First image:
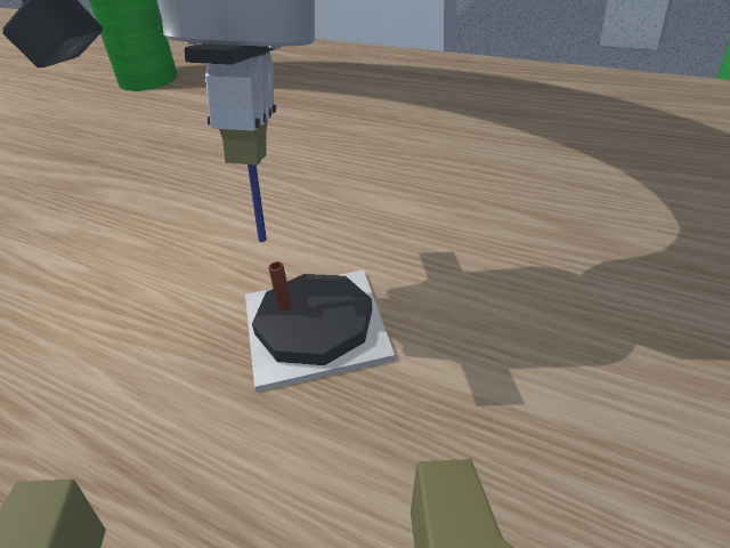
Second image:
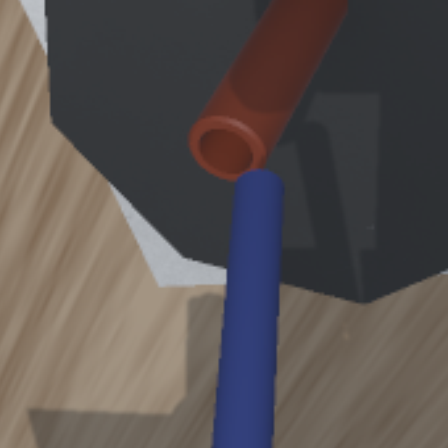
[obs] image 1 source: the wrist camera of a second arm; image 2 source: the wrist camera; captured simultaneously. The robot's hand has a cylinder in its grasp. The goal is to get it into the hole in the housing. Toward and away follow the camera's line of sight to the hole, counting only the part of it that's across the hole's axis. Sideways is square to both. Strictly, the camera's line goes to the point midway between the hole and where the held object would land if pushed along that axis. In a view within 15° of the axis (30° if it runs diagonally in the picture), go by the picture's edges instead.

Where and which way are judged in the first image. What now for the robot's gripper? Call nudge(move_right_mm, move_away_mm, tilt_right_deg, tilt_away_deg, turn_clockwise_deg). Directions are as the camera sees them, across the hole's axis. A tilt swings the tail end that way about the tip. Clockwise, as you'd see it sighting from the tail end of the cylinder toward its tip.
nudge(3.9, -10.1, -5, -16, 0)
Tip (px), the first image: (262, 241)
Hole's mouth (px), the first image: (275, 265)
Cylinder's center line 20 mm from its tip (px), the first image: (257, 207)
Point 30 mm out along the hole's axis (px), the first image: (265, 222)
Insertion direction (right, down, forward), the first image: [0.08, 0.77, 0.64]
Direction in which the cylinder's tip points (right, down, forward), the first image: [0.07, 0.92, 0.38]
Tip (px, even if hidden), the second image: (259, 183)
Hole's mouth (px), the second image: (225, 151)
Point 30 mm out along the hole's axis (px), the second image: (105, 357)
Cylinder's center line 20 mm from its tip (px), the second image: (249, 336)
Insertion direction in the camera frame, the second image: [0.20, -0.56, 0.81]
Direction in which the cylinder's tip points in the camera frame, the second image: [-0.10, -0.57, 0.82]
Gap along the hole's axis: 11.7 mm
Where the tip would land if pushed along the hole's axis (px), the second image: (298, 111)
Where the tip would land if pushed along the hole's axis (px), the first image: (266, 257)
